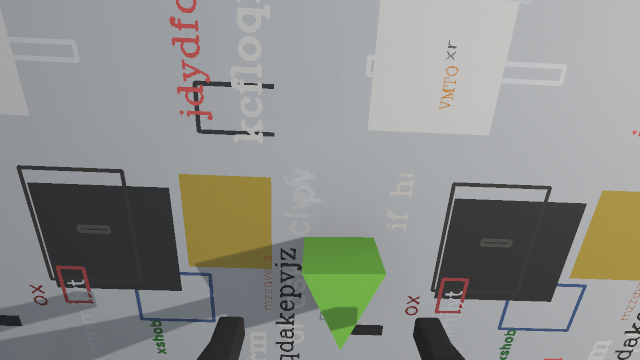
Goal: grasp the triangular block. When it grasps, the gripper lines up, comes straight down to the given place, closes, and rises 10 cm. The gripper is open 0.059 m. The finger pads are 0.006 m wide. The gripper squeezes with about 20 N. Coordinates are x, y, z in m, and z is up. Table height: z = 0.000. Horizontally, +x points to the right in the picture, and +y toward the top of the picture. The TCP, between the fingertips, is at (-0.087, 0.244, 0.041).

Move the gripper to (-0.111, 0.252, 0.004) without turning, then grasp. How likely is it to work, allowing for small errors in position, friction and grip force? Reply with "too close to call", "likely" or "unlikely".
unlikely
